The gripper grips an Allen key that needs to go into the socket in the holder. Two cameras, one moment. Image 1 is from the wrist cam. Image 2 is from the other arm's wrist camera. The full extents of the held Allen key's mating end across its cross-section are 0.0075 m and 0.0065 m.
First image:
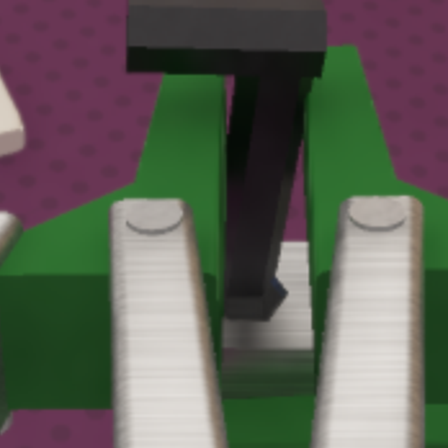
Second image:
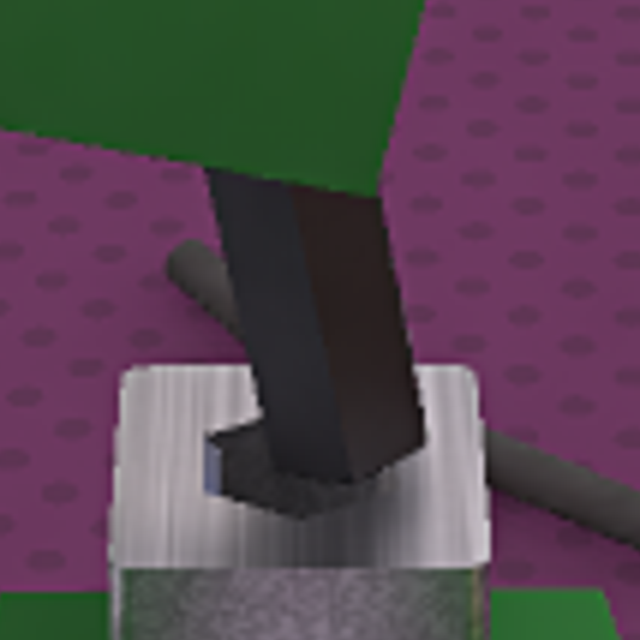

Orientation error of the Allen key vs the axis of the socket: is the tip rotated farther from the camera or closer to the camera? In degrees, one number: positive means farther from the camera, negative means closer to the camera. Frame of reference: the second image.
4
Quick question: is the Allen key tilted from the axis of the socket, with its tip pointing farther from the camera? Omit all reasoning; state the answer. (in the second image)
yes
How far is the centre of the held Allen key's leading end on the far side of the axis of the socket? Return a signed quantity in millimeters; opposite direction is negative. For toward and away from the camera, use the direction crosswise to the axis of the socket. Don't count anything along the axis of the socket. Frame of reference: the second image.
0.5
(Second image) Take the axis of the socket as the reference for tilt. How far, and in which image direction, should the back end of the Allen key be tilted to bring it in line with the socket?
10° to the right
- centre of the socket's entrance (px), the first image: (246, 292)
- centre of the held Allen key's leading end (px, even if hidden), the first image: (242, 273)
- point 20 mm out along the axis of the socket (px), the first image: (251, 158)
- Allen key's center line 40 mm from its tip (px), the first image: (280, 38)
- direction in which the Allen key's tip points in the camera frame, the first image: [-0.09, 0.68, 0.73]
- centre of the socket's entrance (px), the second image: (299, 462)
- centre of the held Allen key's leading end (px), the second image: (350, 442)
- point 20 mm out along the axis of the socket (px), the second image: (296, 21)
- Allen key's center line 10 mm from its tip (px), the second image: (306, 239)
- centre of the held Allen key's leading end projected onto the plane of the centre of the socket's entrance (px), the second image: (350, 456)
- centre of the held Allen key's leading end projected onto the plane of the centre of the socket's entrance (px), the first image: (242, 278)
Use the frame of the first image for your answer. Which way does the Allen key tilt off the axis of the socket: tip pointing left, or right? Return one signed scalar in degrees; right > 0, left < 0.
-4
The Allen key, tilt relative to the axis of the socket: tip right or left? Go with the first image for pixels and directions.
left
